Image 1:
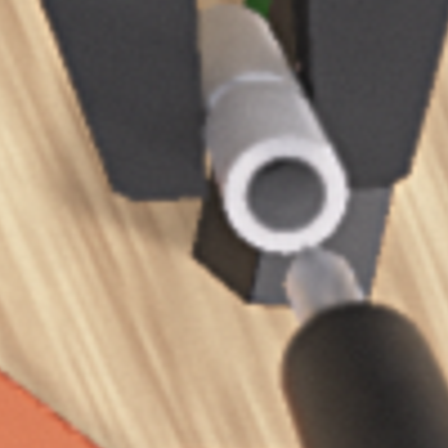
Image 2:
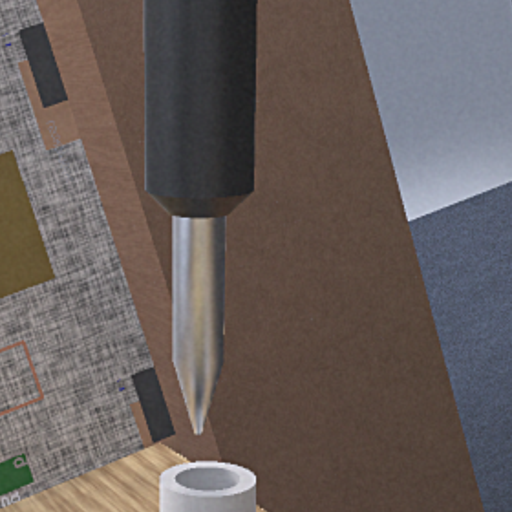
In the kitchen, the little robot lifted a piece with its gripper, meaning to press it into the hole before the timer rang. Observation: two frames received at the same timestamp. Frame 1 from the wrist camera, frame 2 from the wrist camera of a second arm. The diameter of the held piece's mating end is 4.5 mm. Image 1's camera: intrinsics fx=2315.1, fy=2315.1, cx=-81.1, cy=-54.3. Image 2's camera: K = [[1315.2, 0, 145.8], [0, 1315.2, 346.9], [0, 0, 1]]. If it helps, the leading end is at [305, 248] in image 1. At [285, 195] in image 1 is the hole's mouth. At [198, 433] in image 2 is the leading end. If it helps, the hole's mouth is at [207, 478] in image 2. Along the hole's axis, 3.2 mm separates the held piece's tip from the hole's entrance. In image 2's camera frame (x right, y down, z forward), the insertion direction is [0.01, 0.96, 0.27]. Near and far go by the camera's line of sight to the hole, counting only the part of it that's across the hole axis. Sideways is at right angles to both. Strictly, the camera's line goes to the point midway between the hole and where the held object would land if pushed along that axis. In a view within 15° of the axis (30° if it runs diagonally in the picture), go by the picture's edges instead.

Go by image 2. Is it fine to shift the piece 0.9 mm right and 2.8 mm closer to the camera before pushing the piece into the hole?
Yes. It's already straight, so go ahead.
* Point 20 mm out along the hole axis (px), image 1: [329, 299]
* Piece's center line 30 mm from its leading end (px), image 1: [381, 431]
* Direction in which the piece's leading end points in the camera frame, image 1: [0.02, -0.22, 0.98]
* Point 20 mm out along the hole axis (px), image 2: [209, 253]
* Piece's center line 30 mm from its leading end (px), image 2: [200, 89]
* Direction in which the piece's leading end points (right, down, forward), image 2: [0.01, 0.96, 0.27]
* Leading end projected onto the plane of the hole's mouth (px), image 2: [197, 467]
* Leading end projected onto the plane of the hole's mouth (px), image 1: [298, 232]
